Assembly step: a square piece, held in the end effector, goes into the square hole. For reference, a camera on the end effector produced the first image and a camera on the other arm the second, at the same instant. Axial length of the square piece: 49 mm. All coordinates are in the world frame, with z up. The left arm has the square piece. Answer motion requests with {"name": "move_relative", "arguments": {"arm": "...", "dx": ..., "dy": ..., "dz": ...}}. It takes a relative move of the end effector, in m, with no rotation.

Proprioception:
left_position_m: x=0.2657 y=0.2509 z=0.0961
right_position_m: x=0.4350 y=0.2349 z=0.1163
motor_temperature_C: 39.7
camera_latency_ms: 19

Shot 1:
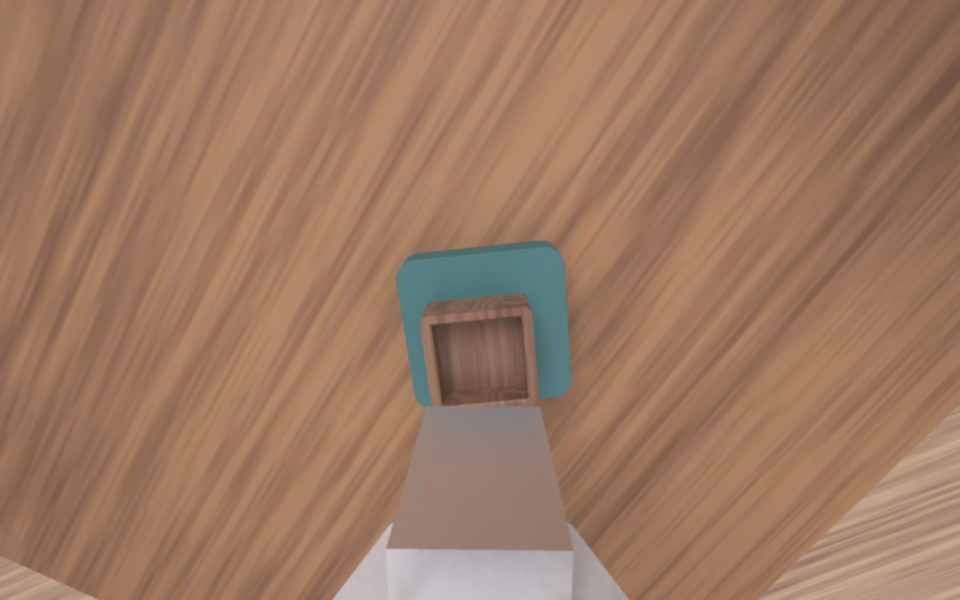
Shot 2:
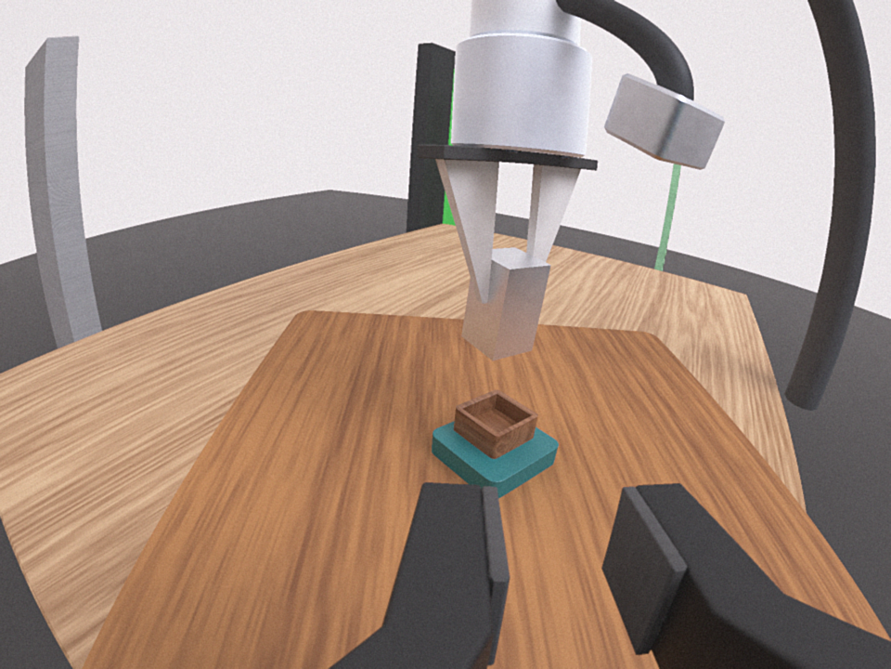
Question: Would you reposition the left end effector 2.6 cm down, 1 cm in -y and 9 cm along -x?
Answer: {"name": "move_relative", "arguments": {"arm": "left", "dx": -0.0900, "dy": -0.0100, "dz": -0.0260}}
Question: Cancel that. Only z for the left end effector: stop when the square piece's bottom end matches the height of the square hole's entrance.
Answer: {"name": "move_relative", "arguments": {"arm": "left", "dx": 0.0000, "dy": 0.0000, "dz": -0.0399}}
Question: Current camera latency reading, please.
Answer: 19 ms
